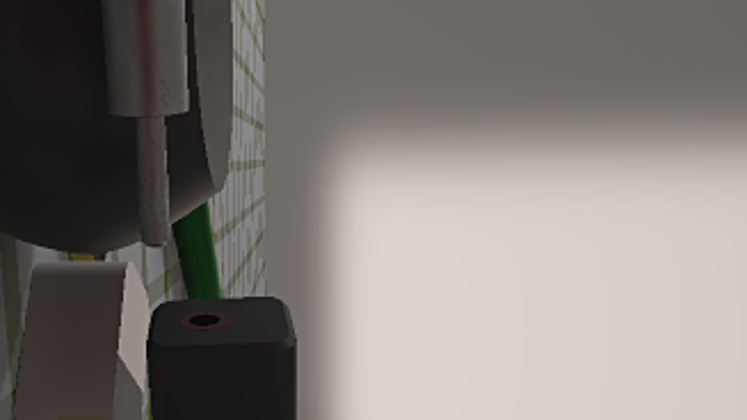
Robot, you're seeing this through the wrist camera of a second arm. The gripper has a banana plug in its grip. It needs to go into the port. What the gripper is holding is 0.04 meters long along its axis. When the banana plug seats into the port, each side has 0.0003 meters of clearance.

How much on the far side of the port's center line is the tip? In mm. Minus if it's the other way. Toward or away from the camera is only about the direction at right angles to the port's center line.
0
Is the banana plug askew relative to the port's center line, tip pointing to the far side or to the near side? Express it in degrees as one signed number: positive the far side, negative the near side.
0
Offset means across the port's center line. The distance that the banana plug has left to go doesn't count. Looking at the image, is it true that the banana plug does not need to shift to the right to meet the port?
No
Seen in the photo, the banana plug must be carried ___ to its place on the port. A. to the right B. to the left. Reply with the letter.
A
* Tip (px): (156, 244)
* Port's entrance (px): (204, 320)
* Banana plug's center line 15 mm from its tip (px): (150, 134)
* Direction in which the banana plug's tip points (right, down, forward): [0.02, 0.92, 0.39]
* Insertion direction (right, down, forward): [0.04, 0.92, 0.38]
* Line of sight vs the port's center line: 69 degrees
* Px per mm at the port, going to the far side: 2.6
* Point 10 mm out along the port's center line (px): (201, 253)
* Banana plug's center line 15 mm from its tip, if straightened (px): (148, 134)
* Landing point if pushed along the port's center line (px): (161, 321)
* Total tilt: 1 degree
